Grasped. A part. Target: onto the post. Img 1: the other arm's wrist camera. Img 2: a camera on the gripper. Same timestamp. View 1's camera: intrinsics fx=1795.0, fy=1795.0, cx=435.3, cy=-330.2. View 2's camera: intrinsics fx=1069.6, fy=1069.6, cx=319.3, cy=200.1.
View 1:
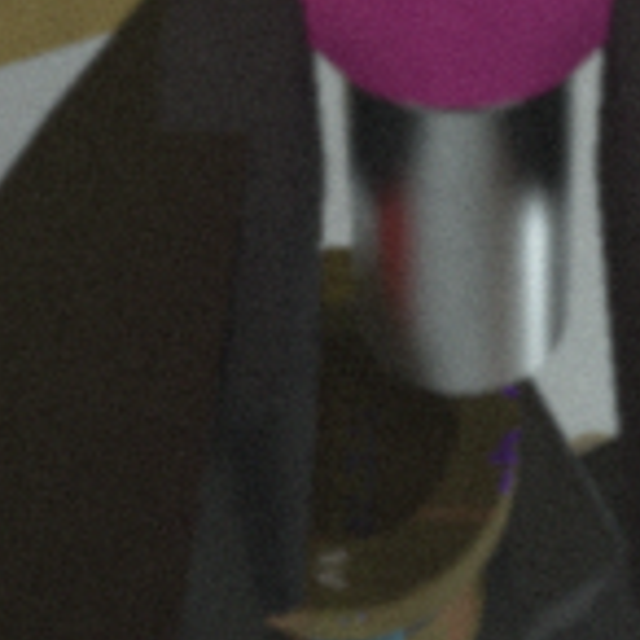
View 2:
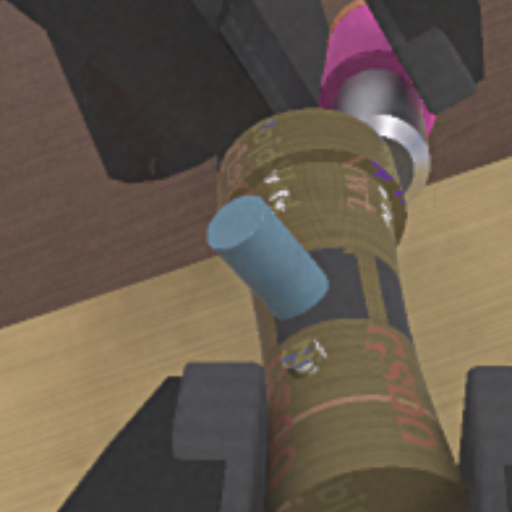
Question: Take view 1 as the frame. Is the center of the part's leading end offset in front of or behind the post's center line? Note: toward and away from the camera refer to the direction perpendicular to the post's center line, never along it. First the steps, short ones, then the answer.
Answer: View 1: leading end at [341, 418], post at [463, 320]
View 2: leading end at [306, 181], post at [377, 170]
Let g be the gap along the axis, d the offset away from view 1's camera, and s the offset to the right in view 1
s ≈ -7.7 mm
In view 1 it looks 5.5 mm out along the axis: 0.61 g - 0.79 d - 0.04 s = 5.5
In view 2 it looks 1.3 mm out along the axis: 0.34 g + 0.85 d - 0.41 s = 1.3
Solving: g = 3.7 mm, d = -3.7 mm
=> In front

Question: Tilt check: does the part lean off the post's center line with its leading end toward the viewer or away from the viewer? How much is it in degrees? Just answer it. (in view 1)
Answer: 20° toward

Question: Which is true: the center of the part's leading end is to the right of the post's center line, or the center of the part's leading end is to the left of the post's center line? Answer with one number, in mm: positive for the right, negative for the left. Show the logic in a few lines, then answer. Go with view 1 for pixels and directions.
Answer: Leading end at [341, 418], post at [463, 320]
Gap along the axis ≈ 3.7 mm
Pushed straight on, it lands at [338, 379]
Its miss has a component of 127.0 px to the left
Scale that way ≈ 16.48 px/mm
Offset = 127.0 / 16.48 = 7.7 mm
=> -7.7

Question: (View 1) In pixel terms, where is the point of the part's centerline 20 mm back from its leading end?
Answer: [357, 498]

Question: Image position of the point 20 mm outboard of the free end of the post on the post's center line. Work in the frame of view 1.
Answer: [466, 513]

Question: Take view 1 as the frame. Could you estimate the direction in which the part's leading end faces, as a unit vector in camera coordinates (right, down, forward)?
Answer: [-0.01, -0.61, -0.79]

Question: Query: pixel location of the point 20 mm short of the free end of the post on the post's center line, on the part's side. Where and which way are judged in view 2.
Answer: [377, 234]

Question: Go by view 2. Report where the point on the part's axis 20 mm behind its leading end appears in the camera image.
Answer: [327, 296]

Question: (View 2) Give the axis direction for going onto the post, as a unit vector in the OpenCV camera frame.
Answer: [0.05, -0.37, 0.93]

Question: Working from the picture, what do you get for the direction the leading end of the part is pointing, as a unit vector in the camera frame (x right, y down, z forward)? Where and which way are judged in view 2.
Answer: [-0.12, -0.63, 0.77]

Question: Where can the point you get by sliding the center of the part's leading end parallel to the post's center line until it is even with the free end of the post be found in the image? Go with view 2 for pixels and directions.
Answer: [308, 171]

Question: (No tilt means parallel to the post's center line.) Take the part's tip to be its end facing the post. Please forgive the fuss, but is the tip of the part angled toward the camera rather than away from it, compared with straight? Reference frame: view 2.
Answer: Yes

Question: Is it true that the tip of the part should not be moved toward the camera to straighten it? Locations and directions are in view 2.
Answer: Yes
